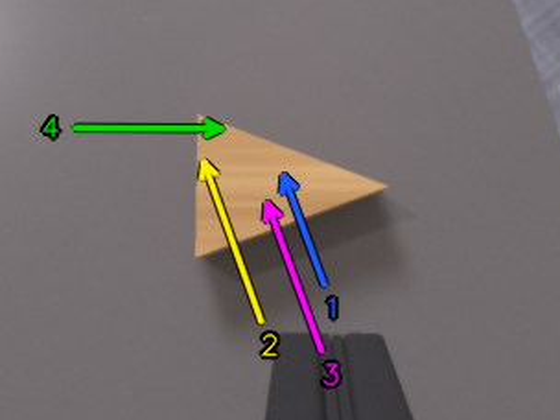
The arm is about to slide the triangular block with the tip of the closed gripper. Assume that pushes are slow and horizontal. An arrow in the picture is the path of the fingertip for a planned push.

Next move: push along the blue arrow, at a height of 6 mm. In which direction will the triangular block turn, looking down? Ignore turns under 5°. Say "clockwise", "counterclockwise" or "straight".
counterclockwise
